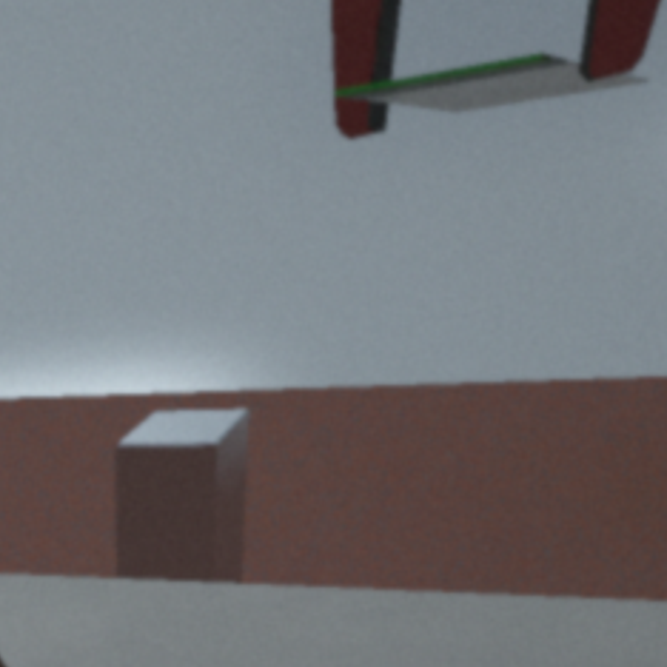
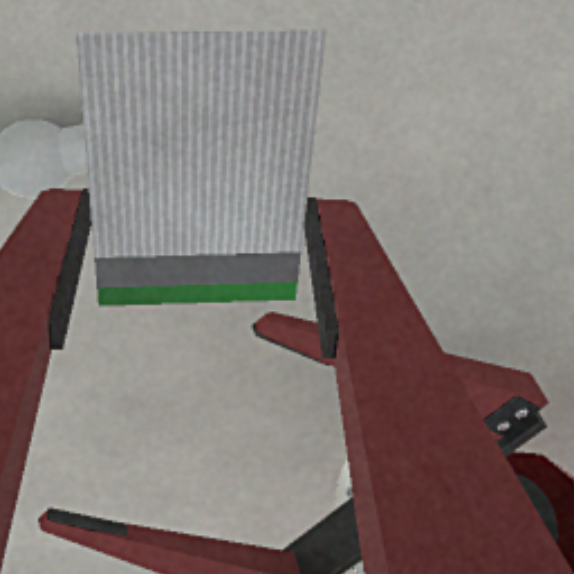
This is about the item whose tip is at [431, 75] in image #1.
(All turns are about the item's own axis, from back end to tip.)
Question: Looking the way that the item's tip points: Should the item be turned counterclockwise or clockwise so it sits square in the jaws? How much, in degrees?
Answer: Clockwise, 5 deg
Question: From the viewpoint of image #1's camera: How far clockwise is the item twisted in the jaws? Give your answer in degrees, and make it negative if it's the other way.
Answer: +5
